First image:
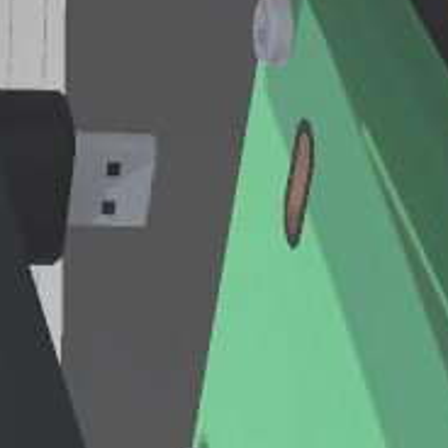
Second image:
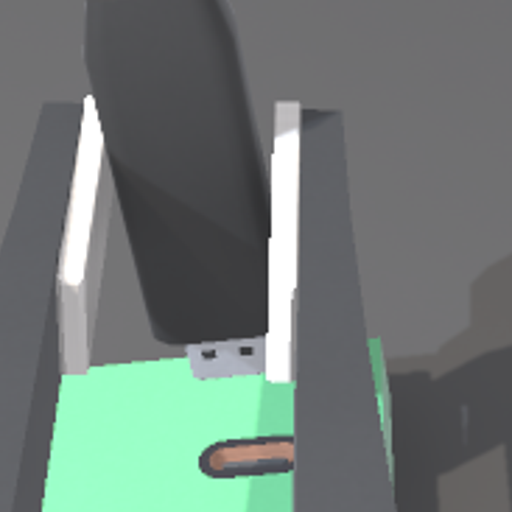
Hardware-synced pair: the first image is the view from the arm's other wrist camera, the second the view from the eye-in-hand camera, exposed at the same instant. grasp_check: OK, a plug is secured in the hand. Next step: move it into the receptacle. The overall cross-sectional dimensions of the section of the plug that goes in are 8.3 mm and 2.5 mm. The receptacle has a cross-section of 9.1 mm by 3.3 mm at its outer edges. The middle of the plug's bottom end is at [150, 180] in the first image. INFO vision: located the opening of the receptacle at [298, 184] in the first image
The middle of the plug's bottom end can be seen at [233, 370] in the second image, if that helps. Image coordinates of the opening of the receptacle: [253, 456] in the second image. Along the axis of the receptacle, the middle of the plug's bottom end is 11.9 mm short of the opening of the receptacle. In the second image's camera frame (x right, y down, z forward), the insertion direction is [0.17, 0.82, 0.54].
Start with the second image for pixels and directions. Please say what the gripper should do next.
It's lined up and straight, so guide it straight in.
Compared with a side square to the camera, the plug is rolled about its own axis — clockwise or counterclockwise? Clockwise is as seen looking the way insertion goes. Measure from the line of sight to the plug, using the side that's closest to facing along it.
clockwise
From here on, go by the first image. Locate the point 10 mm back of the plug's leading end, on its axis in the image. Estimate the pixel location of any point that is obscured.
[24, 177]
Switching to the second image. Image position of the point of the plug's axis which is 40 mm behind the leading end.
[157, 27]
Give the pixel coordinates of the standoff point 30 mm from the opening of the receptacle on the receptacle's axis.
[201, 223]
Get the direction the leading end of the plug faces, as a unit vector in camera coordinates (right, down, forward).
[0.17, 0.82, 0.54]
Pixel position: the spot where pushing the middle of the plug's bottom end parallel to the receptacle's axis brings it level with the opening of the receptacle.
[253, 458]
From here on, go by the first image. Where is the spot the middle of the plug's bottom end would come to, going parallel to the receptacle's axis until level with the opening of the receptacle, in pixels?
[299, 185]
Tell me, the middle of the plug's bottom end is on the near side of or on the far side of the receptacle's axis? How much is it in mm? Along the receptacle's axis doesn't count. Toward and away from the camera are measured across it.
0 mm
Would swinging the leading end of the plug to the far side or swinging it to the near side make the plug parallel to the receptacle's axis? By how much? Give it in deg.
0°
